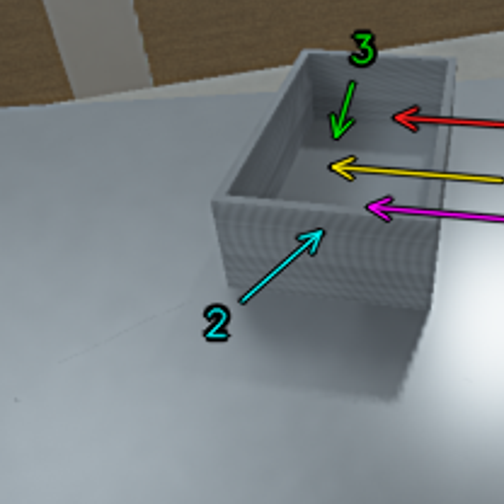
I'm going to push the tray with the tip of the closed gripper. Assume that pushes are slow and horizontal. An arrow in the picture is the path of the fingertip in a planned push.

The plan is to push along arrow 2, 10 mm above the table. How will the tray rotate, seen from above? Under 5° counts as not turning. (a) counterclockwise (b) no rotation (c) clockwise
b
